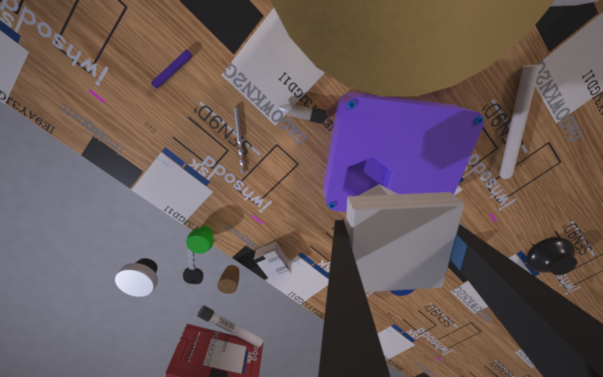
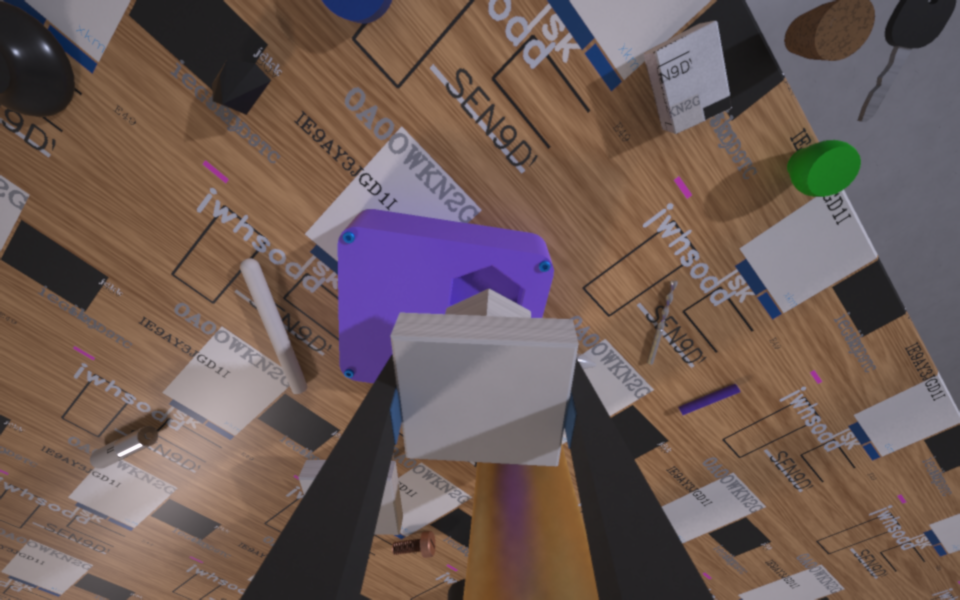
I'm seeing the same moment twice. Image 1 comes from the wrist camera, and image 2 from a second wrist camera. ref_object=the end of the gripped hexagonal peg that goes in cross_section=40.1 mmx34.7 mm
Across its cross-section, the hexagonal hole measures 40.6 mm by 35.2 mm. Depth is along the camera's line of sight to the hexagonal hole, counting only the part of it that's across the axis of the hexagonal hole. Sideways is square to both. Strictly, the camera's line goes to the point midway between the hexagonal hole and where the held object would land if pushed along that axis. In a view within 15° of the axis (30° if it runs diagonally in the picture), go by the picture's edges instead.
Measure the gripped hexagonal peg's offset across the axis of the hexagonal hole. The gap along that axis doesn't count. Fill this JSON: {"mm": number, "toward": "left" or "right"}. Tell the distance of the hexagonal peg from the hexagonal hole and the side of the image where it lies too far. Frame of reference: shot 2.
{"mm": 1.3, "toward": "right"}

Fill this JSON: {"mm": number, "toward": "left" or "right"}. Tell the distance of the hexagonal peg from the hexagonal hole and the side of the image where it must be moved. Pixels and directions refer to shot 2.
{"mm": 1.3, "toward": "left"}

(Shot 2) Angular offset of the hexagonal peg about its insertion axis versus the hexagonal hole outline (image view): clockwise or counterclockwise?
counterclockwise

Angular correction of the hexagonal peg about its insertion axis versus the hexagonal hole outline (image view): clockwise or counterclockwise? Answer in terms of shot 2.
clockwise

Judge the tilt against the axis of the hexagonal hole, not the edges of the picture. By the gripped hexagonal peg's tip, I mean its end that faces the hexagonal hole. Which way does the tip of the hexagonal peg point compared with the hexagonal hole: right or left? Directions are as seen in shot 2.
Right

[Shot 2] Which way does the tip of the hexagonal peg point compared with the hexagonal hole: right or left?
Right

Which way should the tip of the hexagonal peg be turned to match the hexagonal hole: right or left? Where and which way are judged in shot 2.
Left

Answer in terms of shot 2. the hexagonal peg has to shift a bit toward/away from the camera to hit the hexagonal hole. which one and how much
away, 6.4 mm

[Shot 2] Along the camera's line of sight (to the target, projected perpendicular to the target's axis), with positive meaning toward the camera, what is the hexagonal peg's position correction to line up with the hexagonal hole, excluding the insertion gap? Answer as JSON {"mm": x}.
{"mm": -6.4}

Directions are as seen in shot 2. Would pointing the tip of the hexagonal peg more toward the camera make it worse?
Yes

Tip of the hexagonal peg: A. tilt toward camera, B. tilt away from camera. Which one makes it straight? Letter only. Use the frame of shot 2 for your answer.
B

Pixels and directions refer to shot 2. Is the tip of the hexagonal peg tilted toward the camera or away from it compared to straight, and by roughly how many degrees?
Toward the camera, 2°
